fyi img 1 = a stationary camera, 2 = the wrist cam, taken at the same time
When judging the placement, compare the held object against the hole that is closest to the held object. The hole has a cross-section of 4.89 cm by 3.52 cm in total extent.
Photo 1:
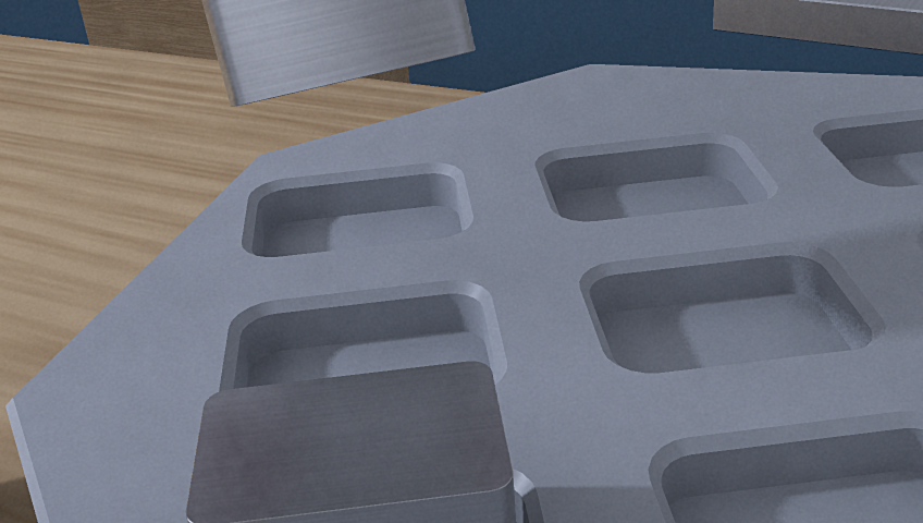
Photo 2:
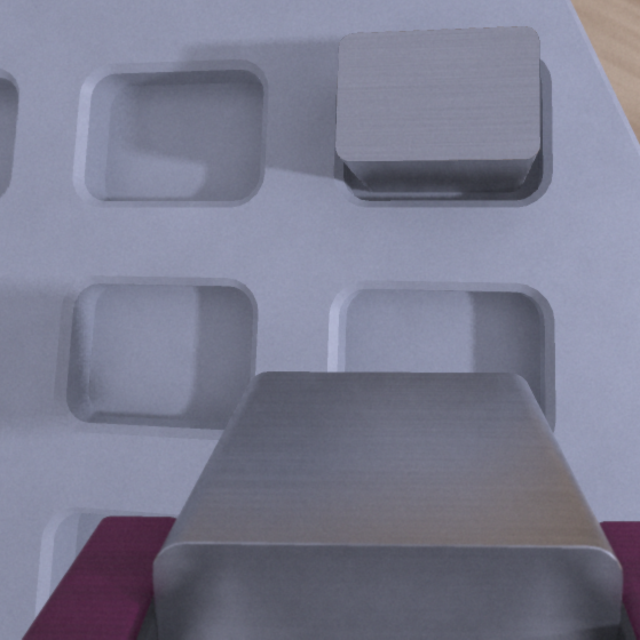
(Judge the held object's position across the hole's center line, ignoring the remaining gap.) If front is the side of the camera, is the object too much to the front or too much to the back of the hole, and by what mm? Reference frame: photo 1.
Too much to the back, 8.5 mm.
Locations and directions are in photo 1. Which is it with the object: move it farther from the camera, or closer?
Move it closer to the camera, 8.5 mm.
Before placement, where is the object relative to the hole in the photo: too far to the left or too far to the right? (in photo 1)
It's too far to the right.
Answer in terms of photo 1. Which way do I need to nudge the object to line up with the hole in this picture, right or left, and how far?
Left, 5.5 mm
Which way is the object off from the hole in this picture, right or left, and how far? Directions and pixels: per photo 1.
Right, 5.5 mm
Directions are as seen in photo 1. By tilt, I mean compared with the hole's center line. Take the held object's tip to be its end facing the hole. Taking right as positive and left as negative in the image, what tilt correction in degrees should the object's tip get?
-6°
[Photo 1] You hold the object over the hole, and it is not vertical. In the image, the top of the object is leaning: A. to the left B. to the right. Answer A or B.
A
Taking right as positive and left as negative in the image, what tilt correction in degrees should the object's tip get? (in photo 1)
-6°
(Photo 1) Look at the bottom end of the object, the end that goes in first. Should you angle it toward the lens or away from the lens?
away
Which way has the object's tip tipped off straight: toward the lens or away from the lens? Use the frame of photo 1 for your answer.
Toward the lens, by 18°.
